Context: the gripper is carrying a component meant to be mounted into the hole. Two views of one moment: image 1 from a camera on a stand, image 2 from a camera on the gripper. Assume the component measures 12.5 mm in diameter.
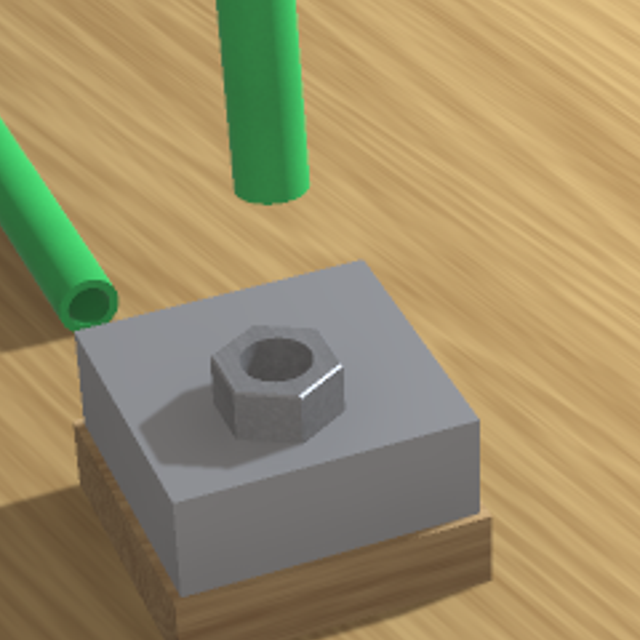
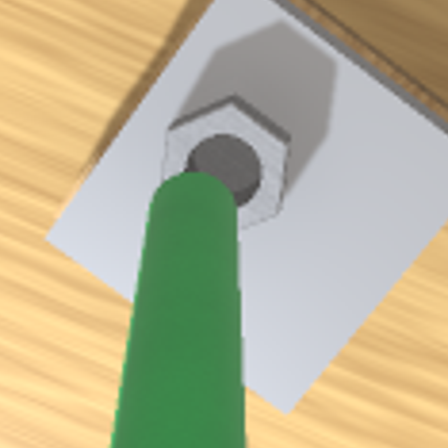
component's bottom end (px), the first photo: [271, 186]
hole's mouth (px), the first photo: [276, 359]
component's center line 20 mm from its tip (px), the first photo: [262, 75]
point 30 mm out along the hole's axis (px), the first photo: [268, 213]
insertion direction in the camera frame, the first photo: [0.01, 0.78, 0.62]
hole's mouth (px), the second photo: [223, 172]
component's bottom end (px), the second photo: [192, 215]
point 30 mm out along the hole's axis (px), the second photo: [207, 211]
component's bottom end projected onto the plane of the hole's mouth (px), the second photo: [213, 167]
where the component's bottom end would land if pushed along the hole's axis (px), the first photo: [281, 364]

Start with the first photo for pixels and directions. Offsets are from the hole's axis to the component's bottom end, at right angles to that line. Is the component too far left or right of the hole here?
right

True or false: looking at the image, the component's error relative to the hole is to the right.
True

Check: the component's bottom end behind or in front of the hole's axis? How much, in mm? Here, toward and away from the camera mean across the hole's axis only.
in front, 1.5 mm

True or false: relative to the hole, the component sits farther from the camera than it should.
False

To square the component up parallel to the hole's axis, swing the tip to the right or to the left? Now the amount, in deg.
left, 2 degrees

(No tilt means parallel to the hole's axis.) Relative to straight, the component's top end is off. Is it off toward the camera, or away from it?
away

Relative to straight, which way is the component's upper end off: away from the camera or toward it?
Its upper end is off away from the camera.
